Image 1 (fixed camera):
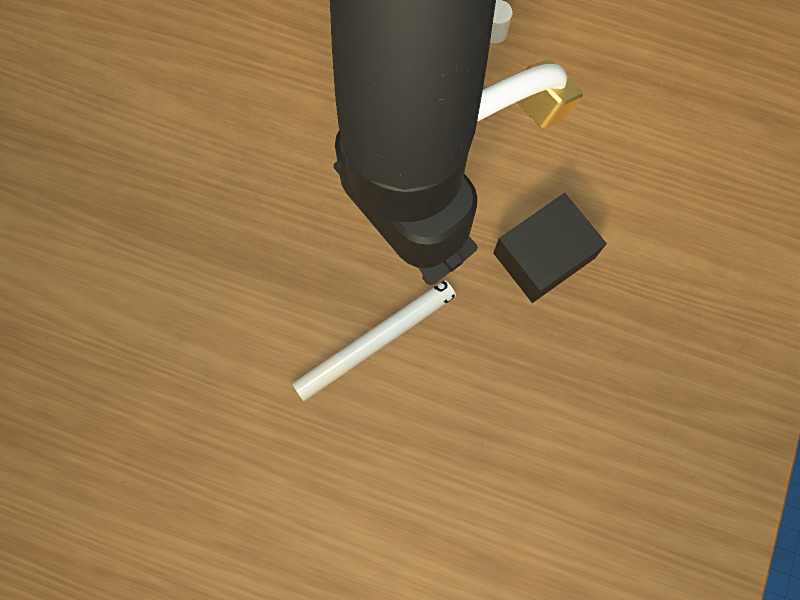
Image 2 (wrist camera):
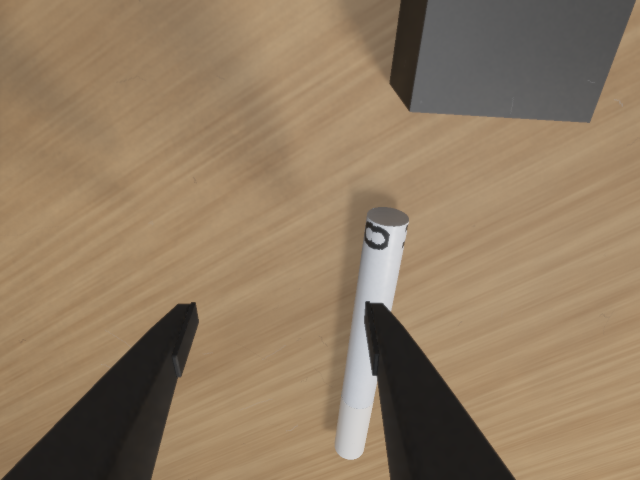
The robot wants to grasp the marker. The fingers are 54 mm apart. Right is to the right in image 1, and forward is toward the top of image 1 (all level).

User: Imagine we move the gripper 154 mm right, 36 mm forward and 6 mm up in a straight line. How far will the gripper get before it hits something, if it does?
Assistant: All the way
